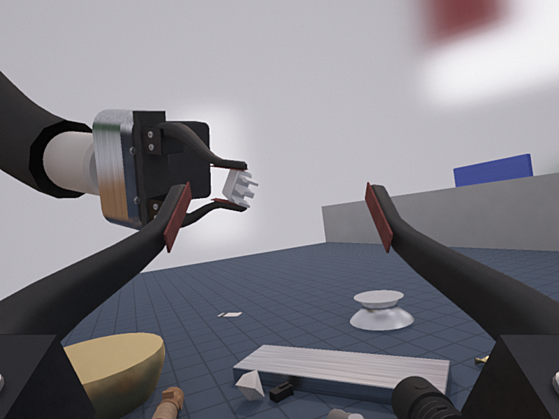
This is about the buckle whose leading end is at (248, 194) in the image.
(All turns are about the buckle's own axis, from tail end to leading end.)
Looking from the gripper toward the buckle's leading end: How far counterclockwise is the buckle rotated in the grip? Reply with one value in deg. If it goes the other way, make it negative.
+21

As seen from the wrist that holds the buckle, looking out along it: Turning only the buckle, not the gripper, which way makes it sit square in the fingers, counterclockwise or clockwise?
Clockwise

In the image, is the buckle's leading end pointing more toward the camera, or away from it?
Toward
